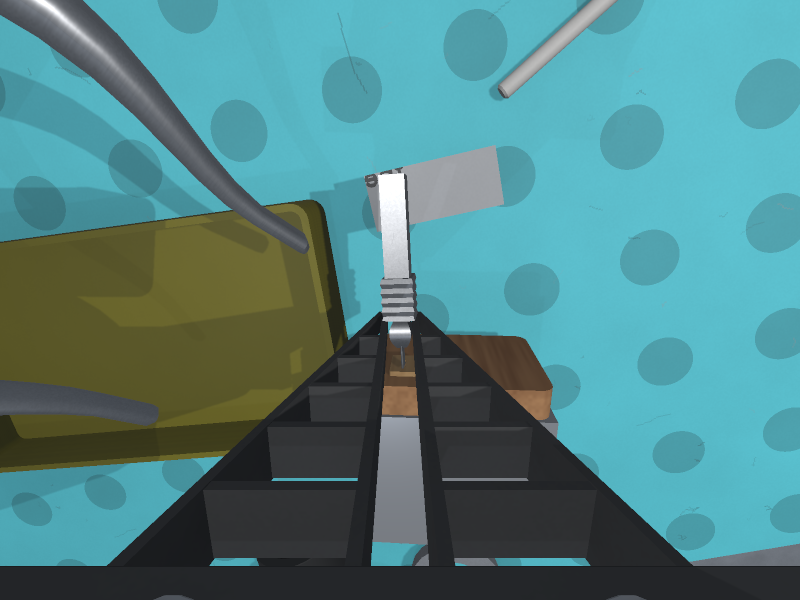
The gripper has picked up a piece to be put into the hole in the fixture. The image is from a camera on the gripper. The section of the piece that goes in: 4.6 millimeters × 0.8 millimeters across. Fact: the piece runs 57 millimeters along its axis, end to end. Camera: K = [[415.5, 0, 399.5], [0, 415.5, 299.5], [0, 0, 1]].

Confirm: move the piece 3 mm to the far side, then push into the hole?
No. Tilt the piece's back end 3.0 deg right and 4.6 deg to the near side, pivoting on its tip. Turn it 3.0 deg counterclockwise, as seen from its back end. Then make that move, and slide it straight in.

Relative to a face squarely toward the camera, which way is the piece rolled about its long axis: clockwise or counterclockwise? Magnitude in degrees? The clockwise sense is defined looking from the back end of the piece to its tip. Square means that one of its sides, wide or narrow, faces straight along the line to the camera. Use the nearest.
Hard to tell from this view: somewhere between 12.0 deg clockwise and 20.0 deg counterclockwise. A closer look or another angle would help.

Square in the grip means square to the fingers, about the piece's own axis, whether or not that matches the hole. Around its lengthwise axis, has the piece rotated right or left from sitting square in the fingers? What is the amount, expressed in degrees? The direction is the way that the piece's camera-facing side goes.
Hard to tell from this view: somewhere between 32.0 deg left and 0.0 deg. I'd look again from closer, or from another side.

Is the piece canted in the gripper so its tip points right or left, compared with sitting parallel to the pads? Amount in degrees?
right, 3.1 deg
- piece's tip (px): (403, 365)
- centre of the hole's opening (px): (403, 363)
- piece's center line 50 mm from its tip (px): (394, 201)
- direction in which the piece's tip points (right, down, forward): [0.05, 0.98, 0.21]

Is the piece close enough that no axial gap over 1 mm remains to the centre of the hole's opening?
yes
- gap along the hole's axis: 0 mm
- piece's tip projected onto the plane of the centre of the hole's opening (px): (403, 366)
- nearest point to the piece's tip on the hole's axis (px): (403, 362)
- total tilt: 5.5 deg
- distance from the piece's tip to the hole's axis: 3 mm
